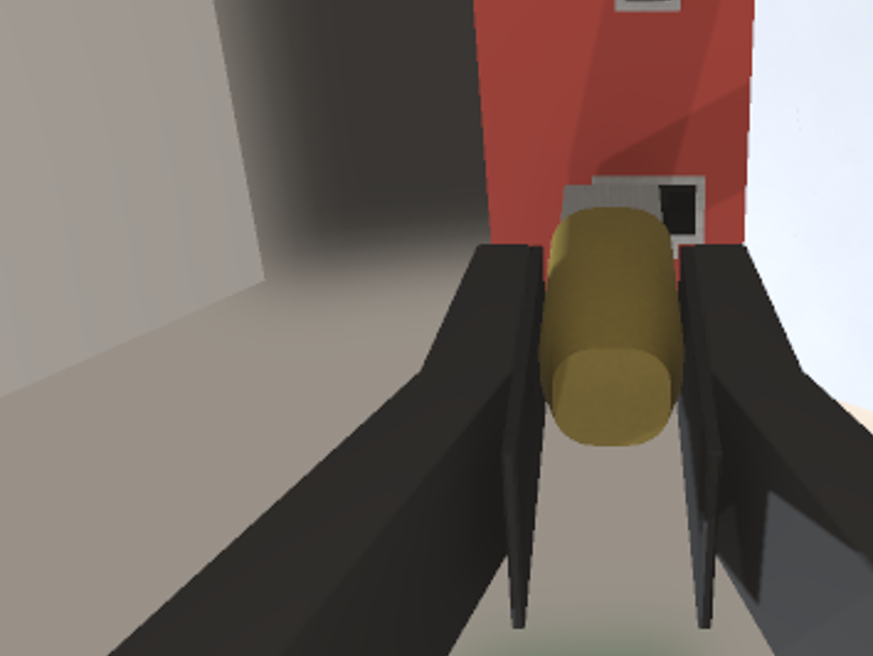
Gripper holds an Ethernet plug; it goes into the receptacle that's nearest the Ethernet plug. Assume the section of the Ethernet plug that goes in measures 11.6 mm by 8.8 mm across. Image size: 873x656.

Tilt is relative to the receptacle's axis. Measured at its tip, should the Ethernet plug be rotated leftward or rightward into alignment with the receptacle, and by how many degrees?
Rightward, 2°
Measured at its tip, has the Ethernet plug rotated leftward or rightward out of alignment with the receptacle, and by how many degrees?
Leftward, 2°
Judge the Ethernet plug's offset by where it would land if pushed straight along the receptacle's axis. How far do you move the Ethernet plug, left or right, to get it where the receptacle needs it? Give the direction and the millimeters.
5 mm right
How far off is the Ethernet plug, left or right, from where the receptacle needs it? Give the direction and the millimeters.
5 mm left
